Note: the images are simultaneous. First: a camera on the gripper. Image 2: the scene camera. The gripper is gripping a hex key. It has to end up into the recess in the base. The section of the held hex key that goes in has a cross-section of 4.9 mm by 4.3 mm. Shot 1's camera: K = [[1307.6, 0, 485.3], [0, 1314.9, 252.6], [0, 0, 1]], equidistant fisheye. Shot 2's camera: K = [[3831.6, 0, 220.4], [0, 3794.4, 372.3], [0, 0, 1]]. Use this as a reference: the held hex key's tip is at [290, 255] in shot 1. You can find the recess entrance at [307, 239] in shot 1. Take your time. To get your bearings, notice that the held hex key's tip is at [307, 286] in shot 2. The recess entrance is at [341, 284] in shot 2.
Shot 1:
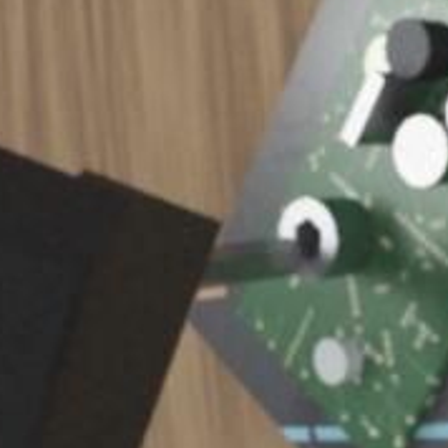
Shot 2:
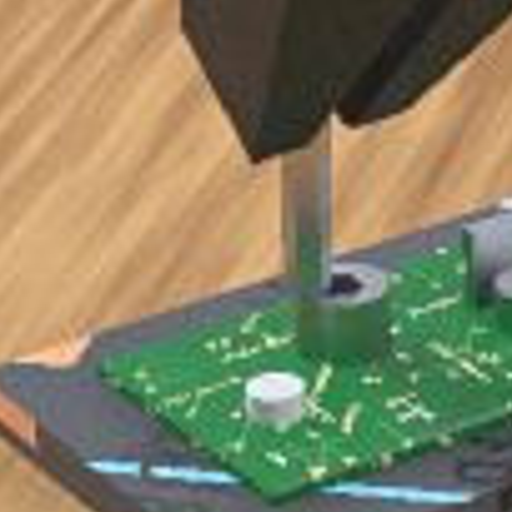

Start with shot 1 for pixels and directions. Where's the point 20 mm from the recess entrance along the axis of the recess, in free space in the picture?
[177, 250]
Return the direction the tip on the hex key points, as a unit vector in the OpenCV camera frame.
[0.57, -0.10, 0.81]
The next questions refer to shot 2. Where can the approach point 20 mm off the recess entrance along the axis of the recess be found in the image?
[330, 105]
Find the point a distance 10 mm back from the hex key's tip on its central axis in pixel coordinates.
[306, 200]
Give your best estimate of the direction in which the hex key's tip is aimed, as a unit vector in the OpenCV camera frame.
[0.02, 0.86, 0.51]
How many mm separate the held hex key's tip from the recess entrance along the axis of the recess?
0.3 mm
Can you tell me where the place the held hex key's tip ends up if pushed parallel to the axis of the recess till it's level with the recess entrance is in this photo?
[307, 289]
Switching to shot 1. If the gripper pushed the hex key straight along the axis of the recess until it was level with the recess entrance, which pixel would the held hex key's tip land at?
[291, 255]
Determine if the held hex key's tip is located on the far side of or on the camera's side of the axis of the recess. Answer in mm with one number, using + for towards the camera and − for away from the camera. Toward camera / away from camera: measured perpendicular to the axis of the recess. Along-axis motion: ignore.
-3.0
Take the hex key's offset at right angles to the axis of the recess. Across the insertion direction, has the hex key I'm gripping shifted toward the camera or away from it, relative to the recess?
It has shifted away from the camera.
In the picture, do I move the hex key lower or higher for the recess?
Move it higher in the picture.
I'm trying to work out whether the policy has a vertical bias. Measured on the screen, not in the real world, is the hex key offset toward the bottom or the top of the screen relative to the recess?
Bottom
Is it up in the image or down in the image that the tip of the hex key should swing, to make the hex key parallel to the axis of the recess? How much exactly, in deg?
down, 2.1 deg
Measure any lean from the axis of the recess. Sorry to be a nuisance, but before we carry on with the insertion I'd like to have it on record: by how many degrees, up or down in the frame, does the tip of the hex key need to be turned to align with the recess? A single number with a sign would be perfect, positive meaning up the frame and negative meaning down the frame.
-2.1°
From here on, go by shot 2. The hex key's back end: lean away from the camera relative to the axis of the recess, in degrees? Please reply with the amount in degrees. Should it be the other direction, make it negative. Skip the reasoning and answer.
-3.1
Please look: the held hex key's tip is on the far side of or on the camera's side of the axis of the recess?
camera's side
